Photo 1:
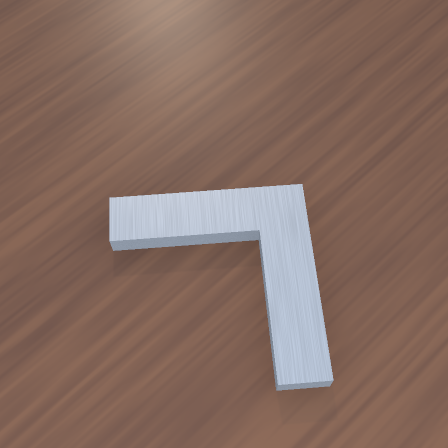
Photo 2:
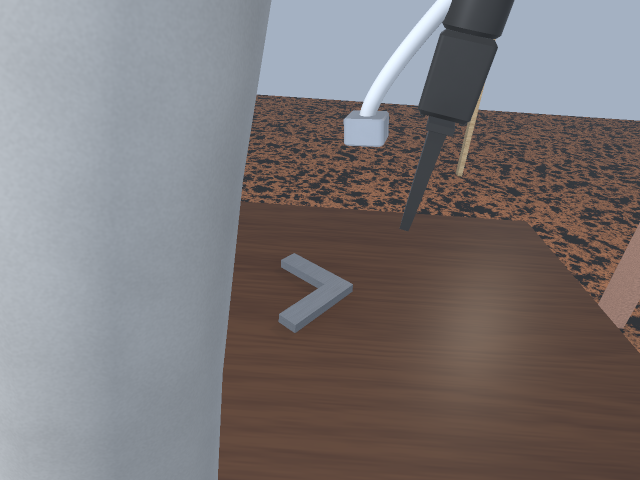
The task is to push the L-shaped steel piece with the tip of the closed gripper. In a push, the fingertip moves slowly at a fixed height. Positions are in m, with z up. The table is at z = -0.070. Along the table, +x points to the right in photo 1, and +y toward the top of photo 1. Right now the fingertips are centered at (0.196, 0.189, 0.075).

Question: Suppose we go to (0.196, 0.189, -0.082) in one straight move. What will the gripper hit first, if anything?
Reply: The table
